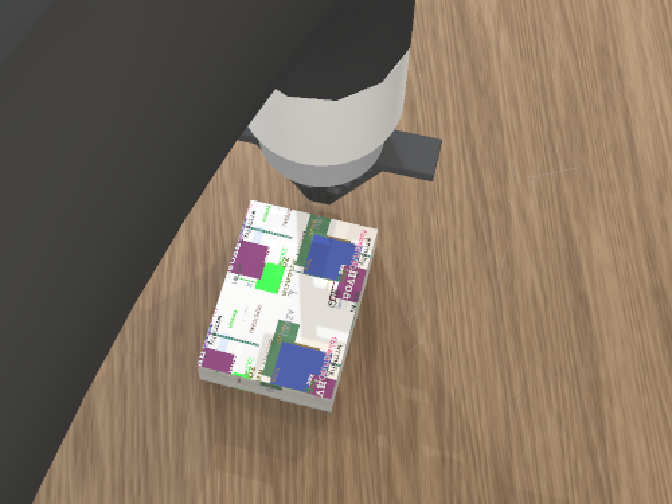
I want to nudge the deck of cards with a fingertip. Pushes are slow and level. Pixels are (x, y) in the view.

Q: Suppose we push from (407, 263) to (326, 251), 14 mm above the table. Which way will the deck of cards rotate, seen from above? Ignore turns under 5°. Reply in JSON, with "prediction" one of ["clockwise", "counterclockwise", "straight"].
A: {"prediction": "counterclockwise"}
